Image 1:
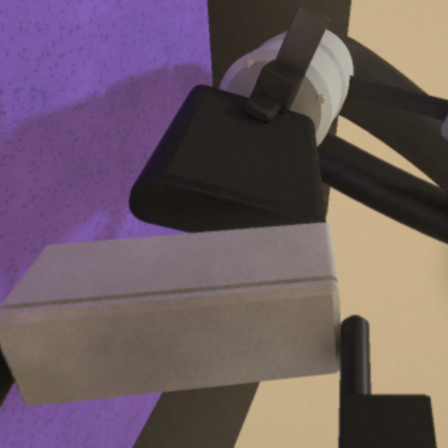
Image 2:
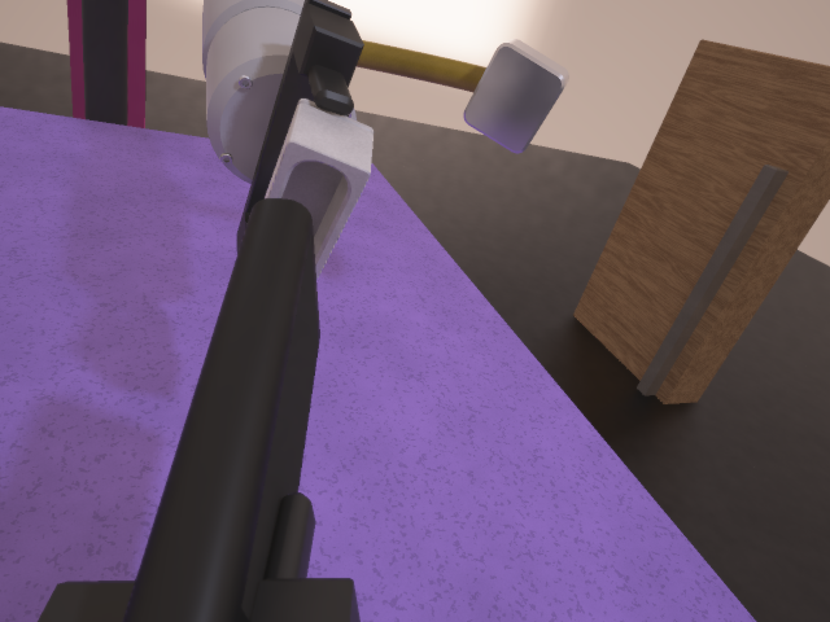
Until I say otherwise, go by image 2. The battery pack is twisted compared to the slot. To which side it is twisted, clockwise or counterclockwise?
Counterclockwise

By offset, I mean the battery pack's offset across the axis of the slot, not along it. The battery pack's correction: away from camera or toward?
Away from the camera.

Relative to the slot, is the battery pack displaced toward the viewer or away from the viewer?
Toward the viewer

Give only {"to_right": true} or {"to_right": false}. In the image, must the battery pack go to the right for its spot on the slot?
{"to_right": false}

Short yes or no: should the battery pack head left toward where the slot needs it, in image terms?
Yes

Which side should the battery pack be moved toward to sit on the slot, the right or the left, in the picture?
left

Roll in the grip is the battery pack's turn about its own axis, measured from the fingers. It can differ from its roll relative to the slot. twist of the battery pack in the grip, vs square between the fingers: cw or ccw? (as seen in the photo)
cw
